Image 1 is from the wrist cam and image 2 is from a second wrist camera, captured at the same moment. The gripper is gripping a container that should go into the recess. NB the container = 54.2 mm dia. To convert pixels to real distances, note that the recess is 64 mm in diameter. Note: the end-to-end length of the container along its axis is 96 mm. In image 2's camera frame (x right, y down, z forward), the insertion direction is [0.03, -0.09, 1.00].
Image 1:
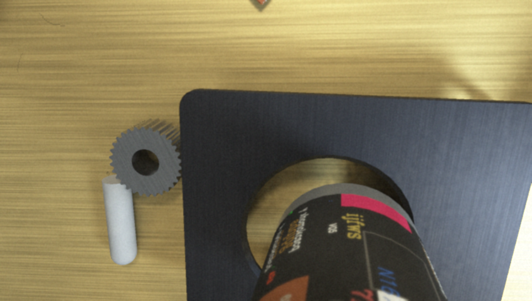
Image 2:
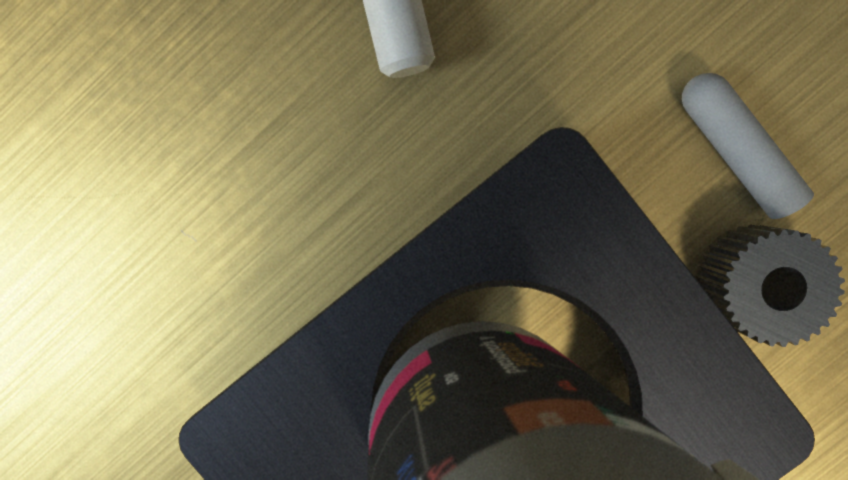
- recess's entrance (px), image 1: [326, 236]
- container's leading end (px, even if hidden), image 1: [344, 247]
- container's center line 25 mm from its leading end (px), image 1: [345, 287]
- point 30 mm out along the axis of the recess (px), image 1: [334, 287]
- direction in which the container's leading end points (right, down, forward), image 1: [0.19, -0.24, 0.95]
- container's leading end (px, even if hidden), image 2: [479, 429]
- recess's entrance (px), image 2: [505, 413]
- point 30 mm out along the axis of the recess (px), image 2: [522, 475]
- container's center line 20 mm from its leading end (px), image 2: [496, 465]
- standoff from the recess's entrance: 3.3 mm
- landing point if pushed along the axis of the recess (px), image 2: [478, 423]
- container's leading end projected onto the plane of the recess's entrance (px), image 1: [343, 242]
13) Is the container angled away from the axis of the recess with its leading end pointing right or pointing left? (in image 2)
left
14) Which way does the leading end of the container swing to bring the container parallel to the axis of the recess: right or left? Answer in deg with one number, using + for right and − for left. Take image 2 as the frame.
7
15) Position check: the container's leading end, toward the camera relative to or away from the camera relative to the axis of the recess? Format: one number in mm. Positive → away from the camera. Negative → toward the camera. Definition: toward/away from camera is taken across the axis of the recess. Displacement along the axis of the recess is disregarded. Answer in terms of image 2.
1.2
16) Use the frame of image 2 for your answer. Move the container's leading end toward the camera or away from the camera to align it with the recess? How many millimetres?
toward, 1.2 mm
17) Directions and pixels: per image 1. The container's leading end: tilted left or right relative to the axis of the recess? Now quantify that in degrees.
right, 6°
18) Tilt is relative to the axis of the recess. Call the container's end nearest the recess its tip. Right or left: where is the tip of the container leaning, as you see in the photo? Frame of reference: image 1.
right
